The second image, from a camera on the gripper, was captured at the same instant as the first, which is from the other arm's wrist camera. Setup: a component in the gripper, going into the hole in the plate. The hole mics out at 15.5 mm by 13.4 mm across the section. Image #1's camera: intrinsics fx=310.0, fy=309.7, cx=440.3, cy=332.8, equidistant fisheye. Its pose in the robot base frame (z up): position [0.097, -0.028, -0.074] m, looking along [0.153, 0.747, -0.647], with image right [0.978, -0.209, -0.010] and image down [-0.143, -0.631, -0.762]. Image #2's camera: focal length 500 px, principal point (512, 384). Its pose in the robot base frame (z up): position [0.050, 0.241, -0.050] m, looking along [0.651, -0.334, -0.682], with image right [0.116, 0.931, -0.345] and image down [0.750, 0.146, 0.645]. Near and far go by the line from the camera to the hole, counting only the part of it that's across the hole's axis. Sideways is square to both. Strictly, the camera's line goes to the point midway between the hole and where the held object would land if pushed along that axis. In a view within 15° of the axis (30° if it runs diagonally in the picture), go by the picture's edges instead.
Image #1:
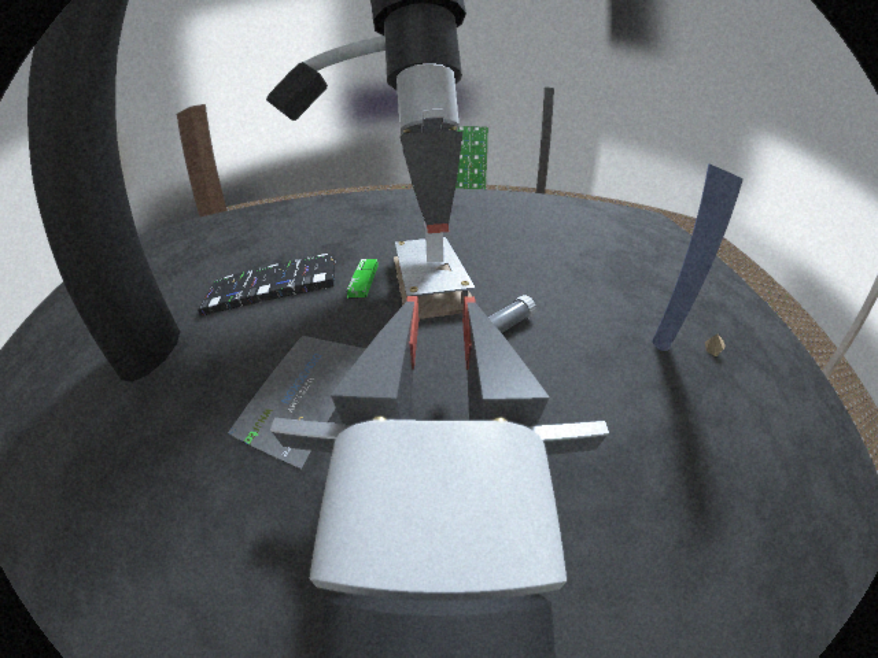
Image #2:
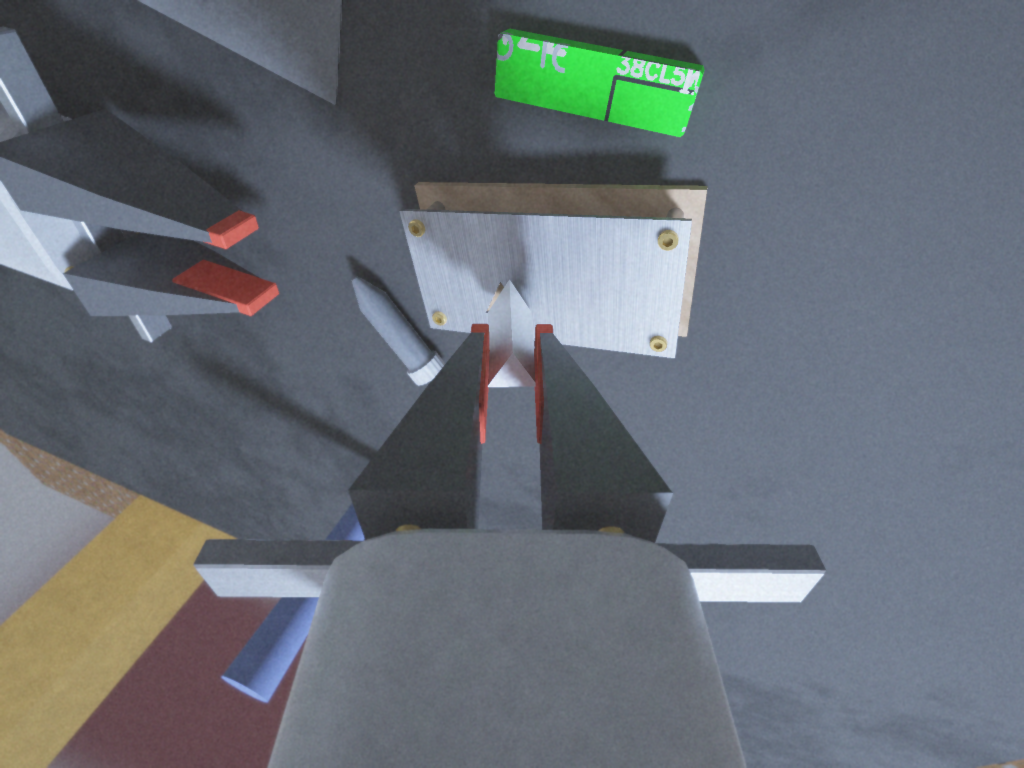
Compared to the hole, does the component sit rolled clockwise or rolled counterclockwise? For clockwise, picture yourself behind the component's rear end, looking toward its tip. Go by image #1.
clockwise
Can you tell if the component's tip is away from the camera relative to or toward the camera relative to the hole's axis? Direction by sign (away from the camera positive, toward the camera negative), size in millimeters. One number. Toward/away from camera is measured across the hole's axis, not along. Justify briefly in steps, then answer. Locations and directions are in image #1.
Image #1: tip at (437, 261), hole at (444, 267)
Image #2: tip at (509, 301), hole at (503, 304)
Let g be the gap along the axis, d the offset away from image #1's camera, and s the offset to the right in image #1
s ≈ -4.8 mm
In image #1 it looks 4.9 mm out along the axis: 0.88 g + 0.47 d + 0.01 s = 4.9
In image #2 it looks 1.0 mm across the axis (right is positive): 0.92 d + 0.4 s = 1.0
Solving: g = 3.9 mm, d = 3.2 mm
Final answer: +3.2
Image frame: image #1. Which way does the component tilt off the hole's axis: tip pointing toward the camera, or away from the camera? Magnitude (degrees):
22° toward
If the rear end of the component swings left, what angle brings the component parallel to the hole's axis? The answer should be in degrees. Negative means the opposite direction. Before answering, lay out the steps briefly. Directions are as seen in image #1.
Tip at (437, 261)
20 mm back along its center line: (436, 235)
If it were straight, that would be at (437, 237)
The difference has a component of 0.9 px left
At about 1.35 px/mm, that's 0.9 / 1.35 = 0.7 mm
Its rear end leans asin(0.7 / 20) = 2° that way, so its tip points right
Final answer: -2
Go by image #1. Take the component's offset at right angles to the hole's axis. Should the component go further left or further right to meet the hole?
right
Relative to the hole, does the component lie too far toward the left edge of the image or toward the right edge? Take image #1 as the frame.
It lies too far toward the left edge.
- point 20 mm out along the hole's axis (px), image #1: (444, 243)
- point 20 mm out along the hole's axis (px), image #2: (481, 337)
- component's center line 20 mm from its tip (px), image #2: (511, 338)
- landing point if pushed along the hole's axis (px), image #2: (513, 295)
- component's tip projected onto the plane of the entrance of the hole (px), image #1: (437, 265)
